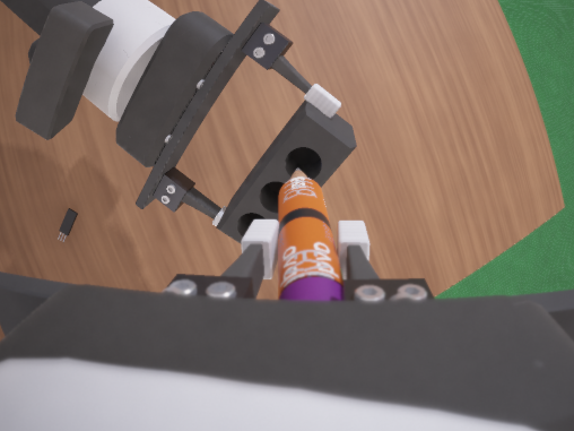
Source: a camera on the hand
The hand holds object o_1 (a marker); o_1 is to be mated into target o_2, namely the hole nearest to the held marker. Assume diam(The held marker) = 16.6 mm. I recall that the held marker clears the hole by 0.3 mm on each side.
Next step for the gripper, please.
Swing the marker's back end 7 degrees left, pivoting on its leading end. Move the marker 2.0 mm right and 0.5 mm closer to the camera. Then slide it straight in.
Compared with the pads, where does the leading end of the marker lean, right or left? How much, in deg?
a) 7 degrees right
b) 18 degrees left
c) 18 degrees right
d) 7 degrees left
d
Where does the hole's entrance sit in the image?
[303, 164]
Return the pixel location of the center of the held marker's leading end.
[297, 169]
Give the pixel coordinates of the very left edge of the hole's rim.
[285, 160]
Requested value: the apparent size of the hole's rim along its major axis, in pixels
37
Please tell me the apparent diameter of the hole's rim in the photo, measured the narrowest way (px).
34
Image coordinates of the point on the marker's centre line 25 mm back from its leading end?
[300, 193]
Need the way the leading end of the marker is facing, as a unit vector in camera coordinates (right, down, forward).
[-0.12, -0.45, 0.88]
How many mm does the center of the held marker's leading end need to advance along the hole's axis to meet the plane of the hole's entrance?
6.2 mm
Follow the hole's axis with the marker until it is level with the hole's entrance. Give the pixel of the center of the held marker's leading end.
[298, 164]
